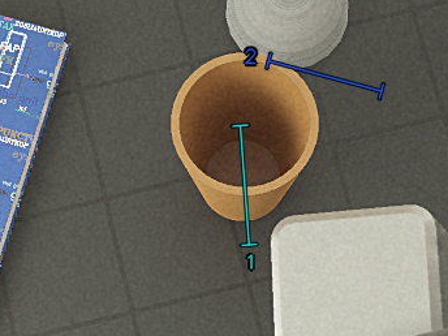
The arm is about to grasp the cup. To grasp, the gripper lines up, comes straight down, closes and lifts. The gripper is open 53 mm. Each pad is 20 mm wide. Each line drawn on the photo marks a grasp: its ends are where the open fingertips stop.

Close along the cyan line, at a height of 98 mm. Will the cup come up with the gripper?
Yes
